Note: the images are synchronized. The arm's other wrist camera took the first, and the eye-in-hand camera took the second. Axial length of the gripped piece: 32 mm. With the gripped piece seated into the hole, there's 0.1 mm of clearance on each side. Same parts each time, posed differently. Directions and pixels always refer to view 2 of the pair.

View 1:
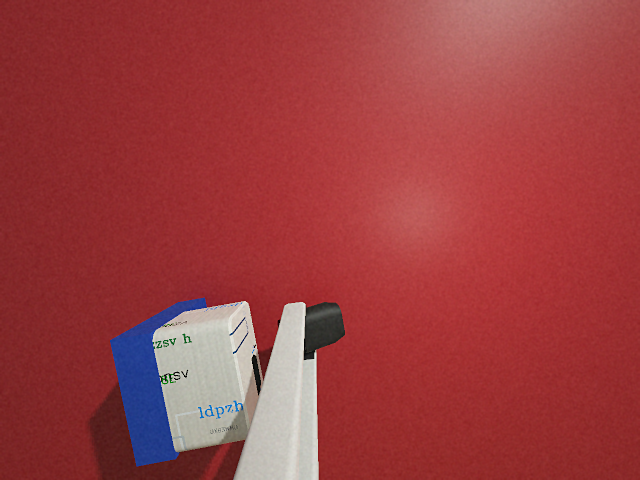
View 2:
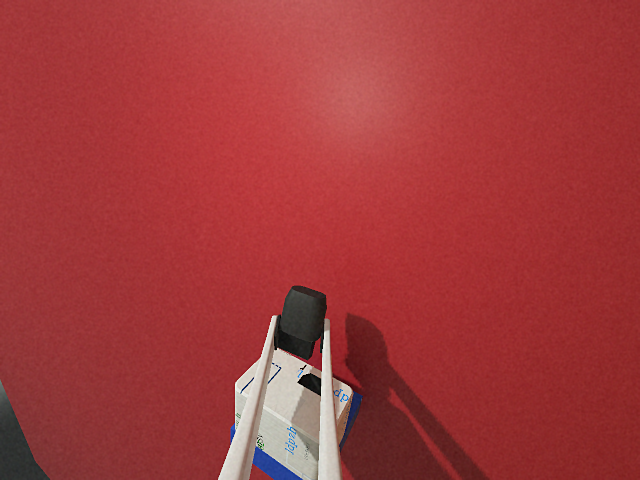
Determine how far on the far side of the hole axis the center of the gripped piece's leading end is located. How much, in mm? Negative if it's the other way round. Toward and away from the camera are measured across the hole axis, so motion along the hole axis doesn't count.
7

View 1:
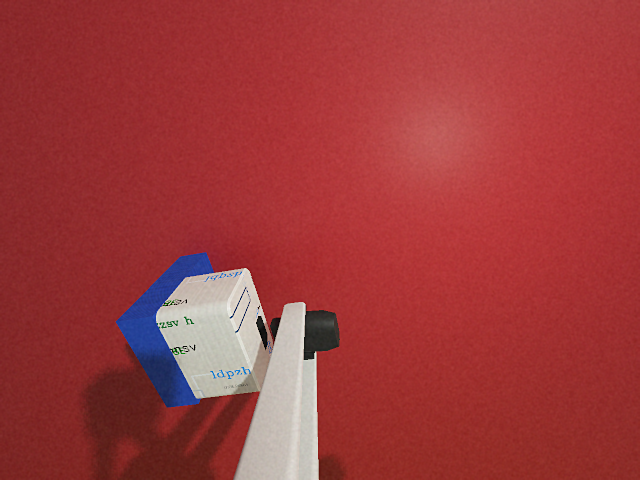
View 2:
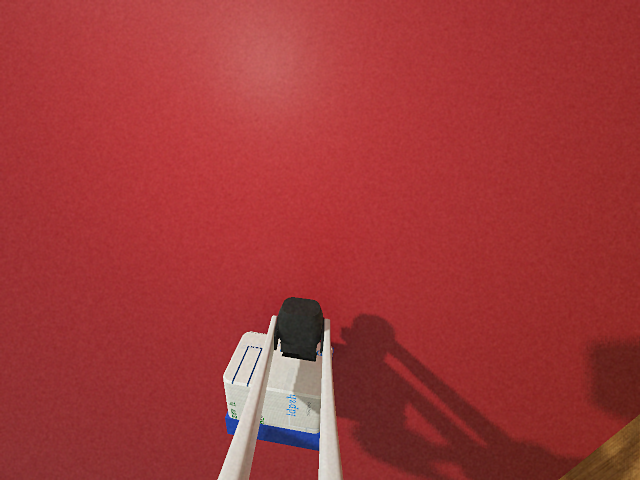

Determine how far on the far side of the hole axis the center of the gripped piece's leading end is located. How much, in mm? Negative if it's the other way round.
-3

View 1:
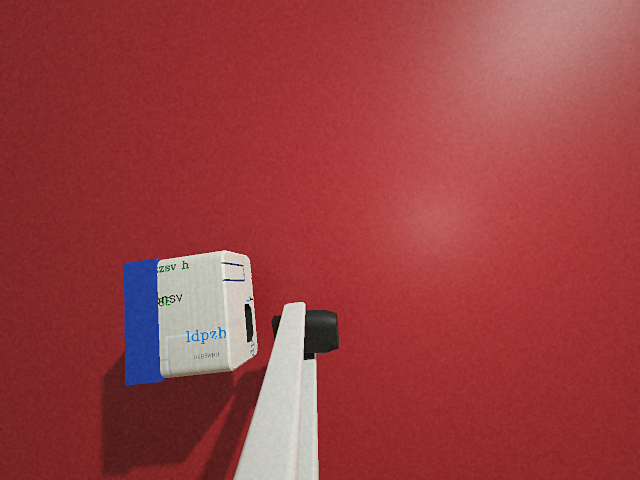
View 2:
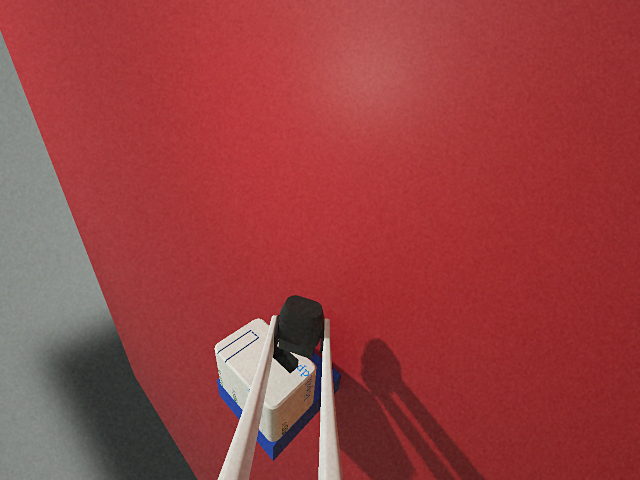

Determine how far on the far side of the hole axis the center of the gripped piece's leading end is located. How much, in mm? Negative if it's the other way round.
-3

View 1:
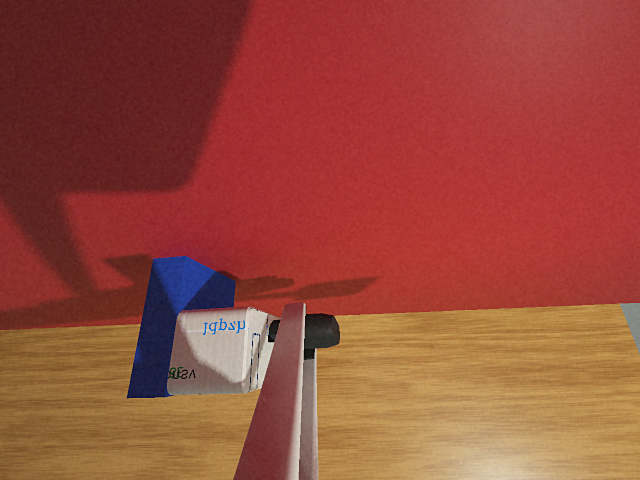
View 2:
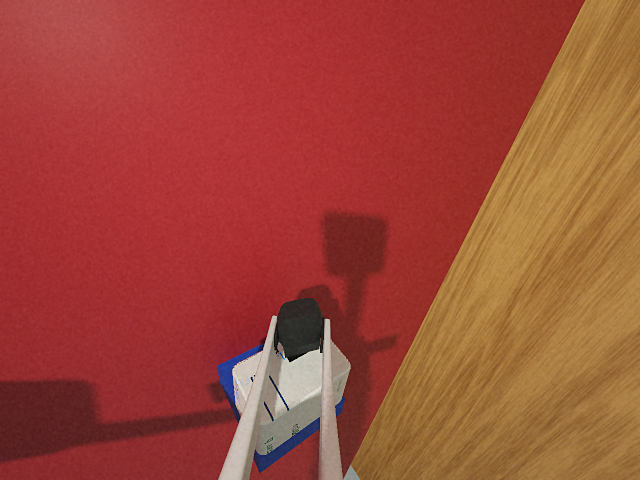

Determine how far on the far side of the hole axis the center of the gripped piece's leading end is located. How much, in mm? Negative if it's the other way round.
0
